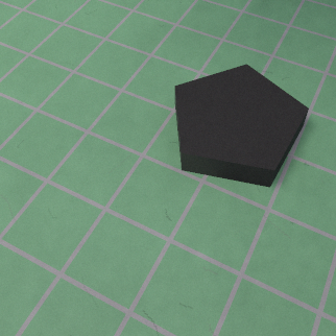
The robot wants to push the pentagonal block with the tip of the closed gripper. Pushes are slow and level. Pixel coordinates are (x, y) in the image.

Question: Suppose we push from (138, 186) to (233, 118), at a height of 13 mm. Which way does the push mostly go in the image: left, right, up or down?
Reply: right

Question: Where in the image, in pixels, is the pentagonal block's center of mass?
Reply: (235, 122)

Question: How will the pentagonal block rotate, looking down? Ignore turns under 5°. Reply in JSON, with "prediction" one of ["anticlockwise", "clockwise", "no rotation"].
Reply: {"prediction": "no rotation"}
